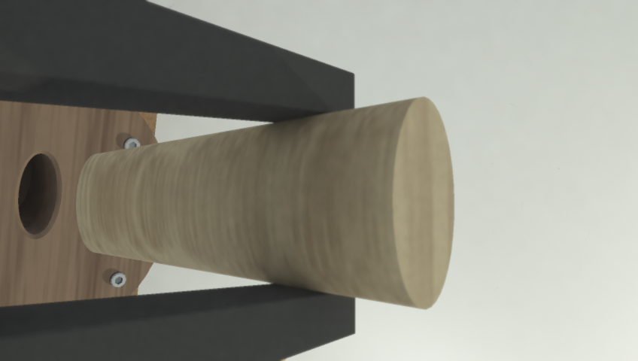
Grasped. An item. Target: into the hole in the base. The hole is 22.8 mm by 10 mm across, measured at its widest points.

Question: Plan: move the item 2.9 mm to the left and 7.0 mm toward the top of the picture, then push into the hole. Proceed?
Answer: Not yet. That move goes the wrong way. Tilt the item's back end 13.6 deg toward the bottom of the picture, pivoting on its tip. Move the item 2.9 mm to the left and 7.0 mm toward the bottom of the picture. Then guide it straight in.
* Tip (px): [97, 203]
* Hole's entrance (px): [39, 195]
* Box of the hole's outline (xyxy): [19, 154, 58, 234]
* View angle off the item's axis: 19.2 deg
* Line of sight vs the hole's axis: 20.0 deg
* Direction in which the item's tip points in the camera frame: [-0.62, 0.03, 0.78]
